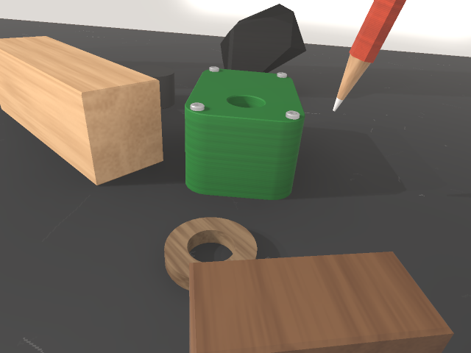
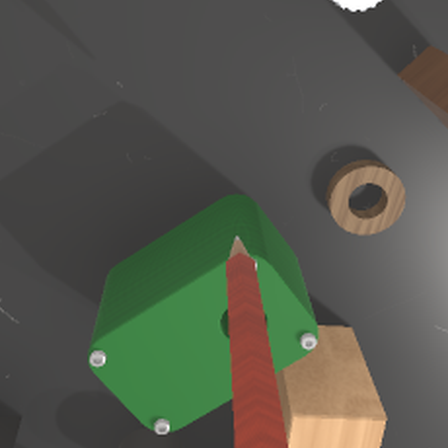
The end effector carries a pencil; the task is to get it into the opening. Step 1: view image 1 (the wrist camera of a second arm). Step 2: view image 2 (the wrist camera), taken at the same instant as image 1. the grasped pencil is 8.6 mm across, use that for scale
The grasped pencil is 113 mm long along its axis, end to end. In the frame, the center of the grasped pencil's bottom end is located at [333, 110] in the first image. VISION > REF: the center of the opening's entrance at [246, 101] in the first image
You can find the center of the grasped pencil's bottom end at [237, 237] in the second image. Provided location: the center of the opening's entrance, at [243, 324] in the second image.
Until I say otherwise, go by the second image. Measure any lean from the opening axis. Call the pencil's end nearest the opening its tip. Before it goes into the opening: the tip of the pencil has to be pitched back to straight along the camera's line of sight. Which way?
Toward the lens
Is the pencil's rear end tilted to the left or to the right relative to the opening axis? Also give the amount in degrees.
1 degree left
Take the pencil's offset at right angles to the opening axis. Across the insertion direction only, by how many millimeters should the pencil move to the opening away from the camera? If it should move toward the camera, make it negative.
+36.3 mm
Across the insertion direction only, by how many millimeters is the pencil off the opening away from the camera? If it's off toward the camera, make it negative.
-36.3 mm
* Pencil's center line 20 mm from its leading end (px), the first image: [361, 56]
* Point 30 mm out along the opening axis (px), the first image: [252, 21]
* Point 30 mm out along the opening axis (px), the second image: [254, 415]
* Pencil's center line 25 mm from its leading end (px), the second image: [241, 279]
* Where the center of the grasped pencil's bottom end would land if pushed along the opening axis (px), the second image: [235, 226]
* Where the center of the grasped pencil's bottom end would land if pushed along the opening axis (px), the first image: [330, 124]
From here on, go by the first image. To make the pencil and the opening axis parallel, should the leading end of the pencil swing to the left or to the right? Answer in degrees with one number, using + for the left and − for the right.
-13
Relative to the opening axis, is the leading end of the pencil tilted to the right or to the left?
Left
